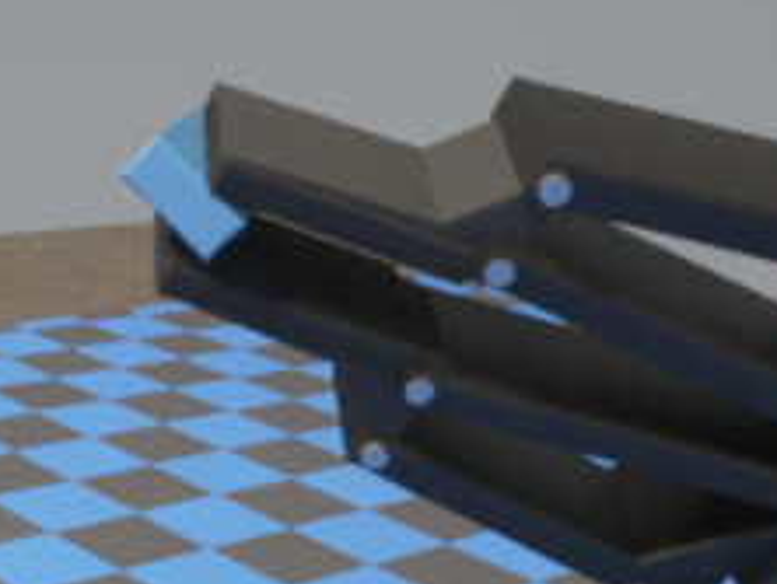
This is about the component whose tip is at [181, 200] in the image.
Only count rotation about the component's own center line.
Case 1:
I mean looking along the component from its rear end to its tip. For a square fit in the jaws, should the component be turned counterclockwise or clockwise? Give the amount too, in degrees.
Clockwise, 16.5 deg
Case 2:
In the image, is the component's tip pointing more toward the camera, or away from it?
Toward
